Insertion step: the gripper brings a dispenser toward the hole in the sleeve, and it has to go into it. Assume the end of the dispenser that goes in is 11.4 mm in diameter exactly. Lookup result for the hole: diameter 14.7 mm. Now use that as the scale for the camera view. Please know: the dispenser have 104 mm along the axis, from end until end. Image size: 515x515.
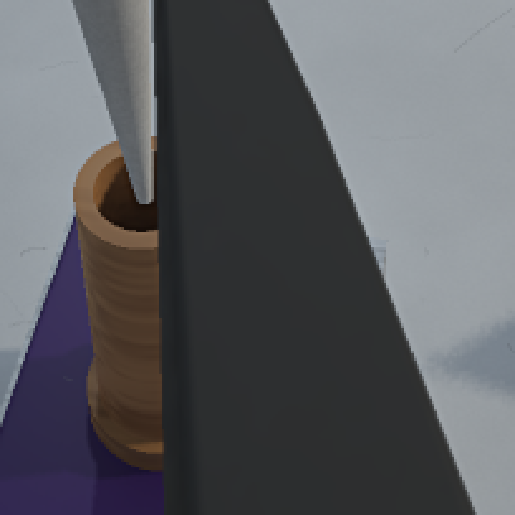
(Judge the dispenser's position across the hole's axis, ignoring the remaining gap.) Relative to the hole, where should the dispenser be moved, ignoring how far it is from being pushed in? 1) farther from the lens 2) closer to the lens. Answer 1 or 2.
1
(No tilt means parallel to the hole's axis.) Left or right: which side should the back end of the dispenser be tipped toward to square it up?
Right
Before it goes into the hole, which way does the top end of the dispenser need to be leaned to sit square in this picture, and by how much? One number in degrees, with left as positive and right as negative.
-3°
